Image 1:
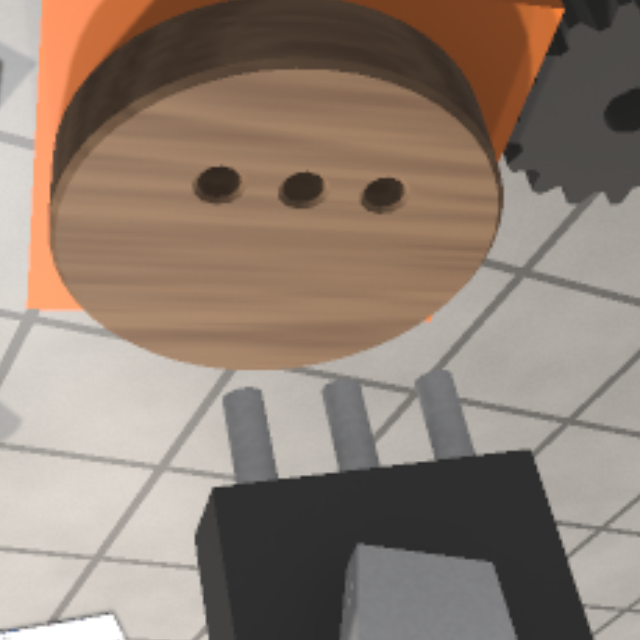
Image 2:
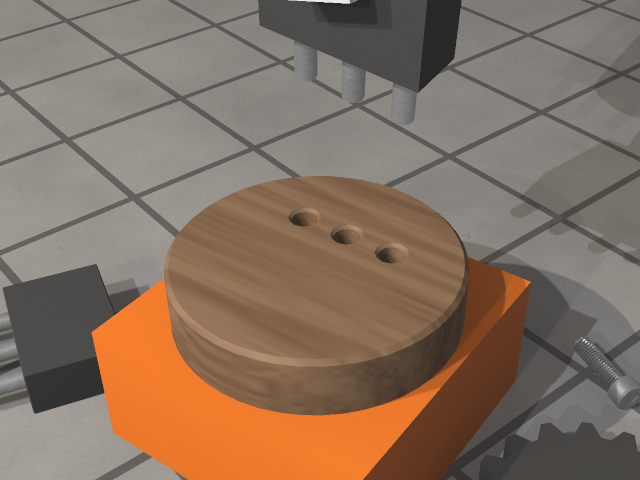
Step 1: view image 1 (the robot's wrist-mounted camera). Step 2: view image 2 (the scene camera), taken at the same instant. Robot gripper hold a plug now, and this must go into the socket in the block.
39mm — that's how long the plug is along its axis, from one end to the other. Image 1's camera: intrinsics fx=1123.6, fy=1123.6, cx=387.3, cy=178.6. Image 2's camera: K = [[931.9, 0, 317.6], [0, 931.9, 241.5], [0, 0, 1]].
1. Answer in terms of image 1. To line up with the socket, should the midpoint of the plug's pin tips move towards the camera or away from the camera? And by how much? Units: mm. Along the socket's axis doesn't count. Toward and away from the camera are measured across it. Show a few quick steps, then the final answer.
Image 1: leading end at (340, 387), socket at (304, 190)
Image 2: leading end at (353, 95), socket at (347, 234)
Let g be the gap along the axis, d the offset away from image 1's camera, and s the offset to the right in image 1
s ≈ 0.8 mm
In image 1 it looks 24.0 mm out along the axis: 0.72 g + 0.7 d = 24.0
In image 2 it looks 28.5 mm out along the axis: 0.81 g - 0.57 d - 0.17 s = 28.5
Solving: g = 34.5 mm, d = -1.2 mm
So: 1.2 mm away

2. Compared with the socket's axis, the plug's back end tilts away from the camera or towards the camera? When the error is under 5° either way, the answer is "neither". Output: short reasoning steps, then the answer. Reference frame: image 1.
If it were straight, the plug would be seen about 56° from end-on
It's seen about 65° from end-on
Its back end leans 65 - 56 = 9° away from the camera, so its leading end points towards the camera
So: away

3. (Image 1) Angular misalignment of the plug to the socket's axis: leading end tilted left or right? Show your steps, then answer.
Leading end at (340, 387)
10 mm back along its center line: (359, 466)
If it were straight, that would be at (352, 460)
The difference has a component of 6.1 px right
At about 8.79 px/mm, that's 6.1 / 8.79 = 0.7 mm
Its back end leans asin(0.7 / 10) = 4° that way, so its leading end points left
So: left
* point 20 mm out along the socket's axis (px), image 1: (320, 300)
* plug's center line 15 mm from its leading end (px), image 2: (355, 33)
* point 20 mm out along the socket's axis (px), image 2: (347, 159)
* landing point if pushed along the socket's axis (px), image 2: (351, 231)
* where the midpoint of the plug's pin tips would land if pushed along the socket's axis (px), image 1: (308, 183)
